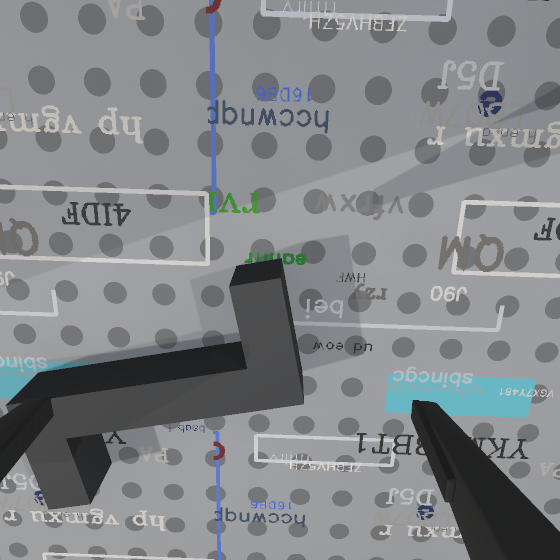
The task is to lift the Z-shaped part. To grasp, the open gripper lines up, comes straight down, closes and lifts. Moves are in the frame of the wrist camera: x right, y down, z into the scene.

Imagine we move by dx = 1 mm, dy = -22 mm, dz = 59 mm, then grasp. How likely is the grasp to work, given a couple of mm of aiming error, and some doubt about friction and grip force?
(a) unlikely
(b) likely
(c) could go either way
b
